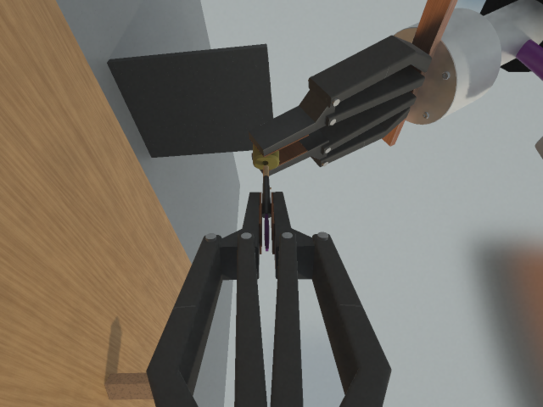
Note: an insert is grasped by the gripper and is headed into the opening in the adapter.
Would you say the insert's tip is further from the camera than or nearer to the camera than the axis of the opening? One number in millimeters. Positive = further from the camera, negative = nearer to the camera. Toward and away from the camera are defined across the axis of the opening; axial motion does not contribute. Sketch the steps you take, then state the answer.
Tip at (265, 167), opening at (265, 163)
Gap along the axis ≈ 2.4 mm
Pushed straight in, it lands at (265, 164)
Its miss has a component of 1.1 px further from the camera
Scale that way ≈ 1.07 px/mm
Offset = 1.1 / 1.07 = 1.0 mm
So: 1.0
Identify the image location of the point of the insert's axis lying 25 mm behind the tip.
(266, 200)
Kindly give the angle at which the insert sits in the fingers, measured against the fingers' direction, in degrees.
27
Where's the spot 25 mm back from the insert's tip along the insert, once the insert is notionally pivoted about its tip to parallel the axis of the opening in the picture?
(266, 200)
